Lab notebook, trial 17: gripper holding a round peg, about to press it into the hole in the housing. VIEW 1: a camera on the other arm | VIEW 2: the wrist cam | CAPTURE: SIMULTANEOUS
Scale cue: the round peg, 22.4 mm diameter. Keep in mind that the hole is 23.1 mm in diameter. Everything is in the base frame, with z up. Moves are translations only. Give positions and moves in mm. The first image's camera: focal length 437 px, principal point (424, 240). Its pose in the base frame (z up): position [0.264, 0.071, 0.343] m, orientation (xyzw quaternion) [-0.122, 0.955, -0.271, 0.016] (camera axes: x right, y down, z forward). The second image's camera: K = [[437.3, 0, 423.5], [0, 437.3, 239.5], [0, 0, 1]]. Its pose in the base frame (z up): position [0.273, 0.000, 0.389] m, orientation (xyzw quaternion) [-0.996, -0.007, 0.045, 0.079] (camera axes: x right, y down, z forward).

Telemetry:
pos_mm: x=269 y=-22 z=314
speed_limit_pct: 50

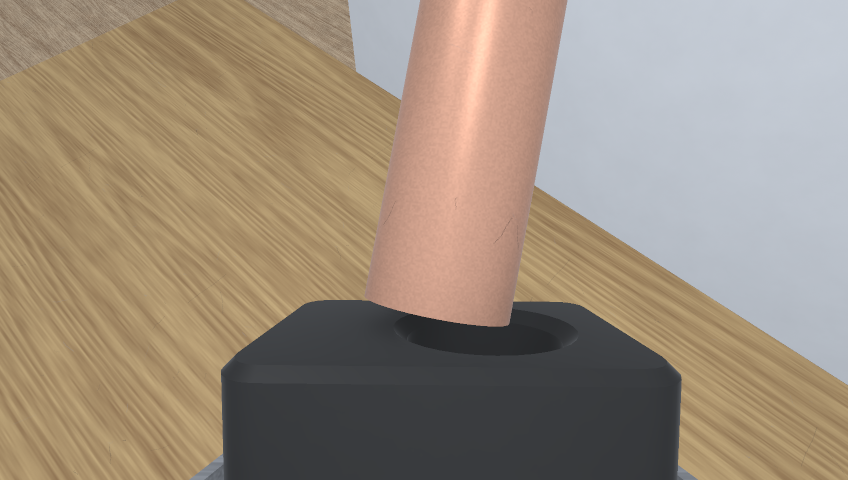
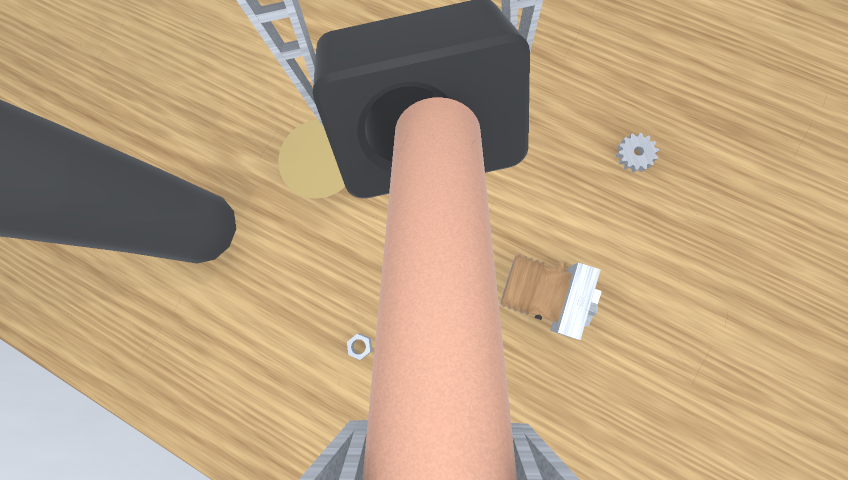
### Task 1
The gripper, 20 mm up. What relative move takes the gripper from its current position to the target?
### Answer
x=0 y=0 z=20

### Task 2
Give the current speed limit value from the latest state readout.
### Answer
50%
